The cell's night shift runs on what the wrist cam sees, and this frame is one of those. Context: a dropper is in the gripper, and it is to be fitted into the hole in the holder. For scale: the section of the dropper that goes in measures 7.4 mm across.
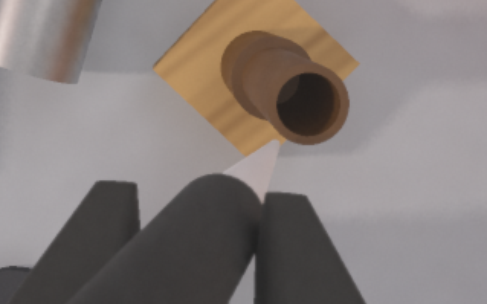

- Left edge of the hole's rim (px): (276, 104)
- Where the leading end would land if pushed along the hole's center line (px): (273, 142)
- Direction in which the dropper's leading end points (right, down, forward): [0.24, -0.12, 0.96]
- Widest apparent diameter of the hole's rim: 64 px
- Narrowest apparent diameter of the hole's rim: 63 px
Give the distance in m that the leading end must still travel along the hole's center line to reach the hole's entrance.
Unclear from nearly end-on: roughly 0.000 to 0.008 m. A look from the side would settle it.
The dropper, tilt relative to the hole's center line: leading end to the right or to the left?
Right
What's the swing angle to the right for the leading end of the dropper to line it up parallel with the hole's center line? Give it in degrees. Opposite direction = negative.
-15
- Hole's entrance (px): (308, 104)
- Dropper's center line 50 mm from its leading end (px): (202, 242)
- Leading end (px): (275, 144)
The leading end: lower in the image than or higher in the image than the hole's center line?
Lower
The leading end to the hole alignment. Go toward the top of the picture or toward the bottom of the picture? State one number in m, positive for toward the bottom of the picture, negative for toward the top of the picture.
-0.006
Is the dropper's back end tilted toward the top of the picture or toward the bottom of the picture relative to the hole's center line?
Down
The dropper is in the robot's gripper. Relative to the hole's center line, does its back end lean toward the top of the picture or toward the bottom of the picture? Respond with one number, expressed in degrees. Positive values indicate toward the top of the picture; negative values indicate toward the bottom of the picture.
-2
